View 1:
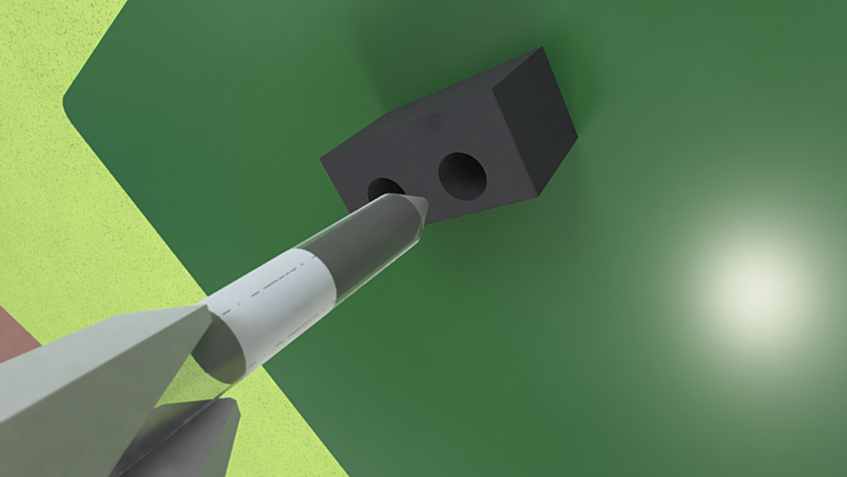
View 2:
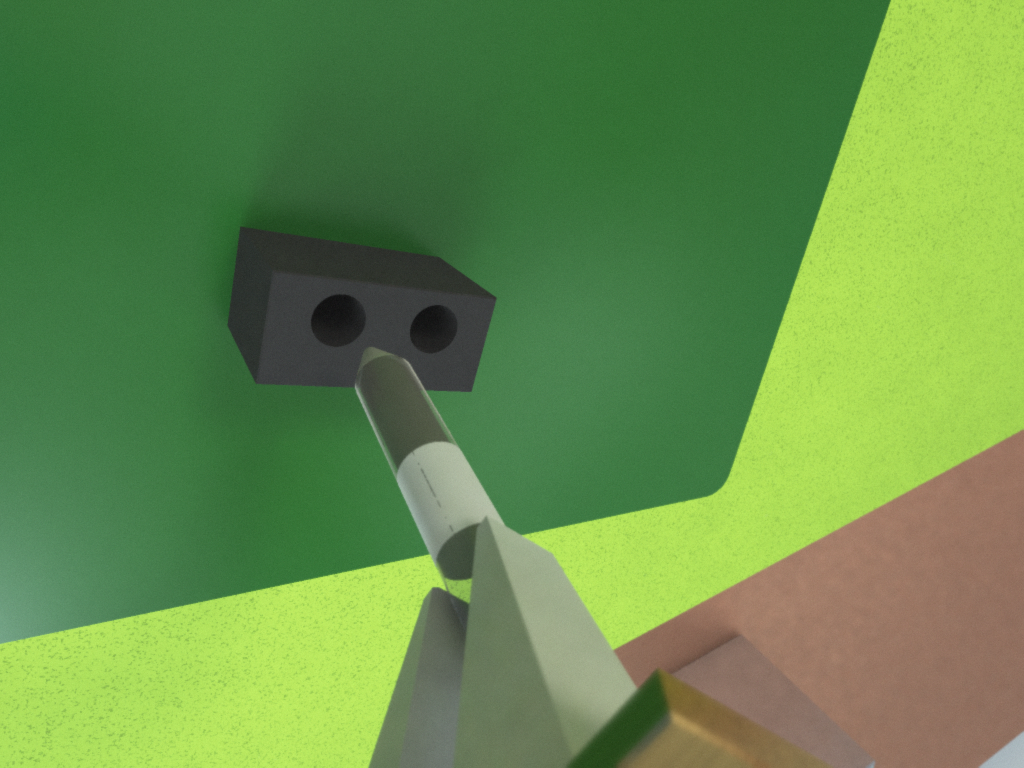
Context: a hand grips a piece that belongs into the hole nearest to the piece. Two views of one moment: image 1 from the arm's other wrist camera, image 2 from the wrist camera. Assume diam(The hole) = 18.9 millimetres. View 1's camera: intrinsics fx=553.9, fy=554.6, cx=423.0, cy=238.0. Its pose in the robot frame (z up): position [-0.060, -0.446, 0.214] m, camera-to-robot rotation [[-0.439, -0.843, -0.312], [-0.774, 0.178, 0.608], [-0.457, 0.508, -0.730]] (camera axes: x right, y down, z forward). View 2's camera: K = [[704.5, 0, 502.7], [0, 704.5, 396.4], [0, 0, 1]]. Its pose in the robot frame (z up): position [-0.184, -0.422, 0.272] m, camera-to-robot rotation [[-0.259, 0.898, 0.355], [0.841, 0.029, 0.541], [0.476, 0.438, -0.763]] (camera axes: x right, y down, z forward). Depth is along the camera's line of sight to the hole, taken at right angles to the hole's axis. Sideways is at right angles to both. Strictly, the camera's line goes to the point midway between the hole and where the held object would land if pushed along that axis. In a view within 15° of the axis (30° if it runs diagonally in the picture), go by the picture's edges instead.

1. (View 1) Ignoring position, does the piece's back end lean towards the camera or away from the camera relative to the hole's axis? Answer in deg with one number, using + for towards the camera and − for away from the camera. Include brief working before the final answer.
Tip at [422, 203]
50 mm back along its center line: [327, 268]
If it were straight, that would be at [334, 292]
The difference has a component of 10.8 px towards the camera
At about 2.37 px/mm, that's 10.8 / 2.37 = 4.6 mm
Its back end leans asin(4.6 / 50) = 5° that way, so its tip points away from the camera
So: 5
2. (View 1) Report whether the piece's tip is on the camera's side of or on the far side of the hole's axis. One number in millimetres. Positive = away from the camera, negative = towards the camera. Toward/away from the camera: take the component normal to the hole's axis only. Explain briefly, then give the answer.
View 1: tip at [422, 203], hole at [462, 177]
View 2: tip at [370, 353], hole at [338, 320]
Let g be the gap along the axis, d the offset away from view 1's camera, and s the offset to the right in view 1
s ≈ -3.3 mm
In view 1 it looks 15.2 mm out along the axis: 0.59 g + 0.81 d + 0.01 s = 15.2
In view 2 it looks 1.1 mm across the axis (right is positive): 0.92 d + 0.39 s = 1.1
Solving: g = 22.3 mm, d = 2.6 mm
So: 2.6
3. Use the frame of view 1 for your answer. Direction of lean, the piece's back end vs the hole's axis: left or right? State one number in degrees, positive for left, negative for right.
6
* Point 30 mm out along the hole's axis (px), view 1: [423, 217]
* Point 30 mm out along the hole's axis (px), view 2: [368, 356]
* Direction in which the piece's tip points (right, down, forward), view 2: [-0.40, -0.56, 0.73]
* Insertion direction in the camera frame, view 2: [-0.48, -0.44, 0.76]
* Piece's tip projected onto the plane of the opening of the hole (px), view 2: [348, 327]
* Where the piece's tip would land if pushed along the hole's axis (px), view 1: [451, 174]
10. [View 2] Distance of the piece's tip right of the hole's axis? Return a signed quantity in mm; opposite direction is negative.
3.0
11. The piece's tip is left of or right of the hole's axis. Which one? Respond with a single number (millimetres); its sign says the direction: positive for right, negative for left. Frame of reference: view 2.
3.0
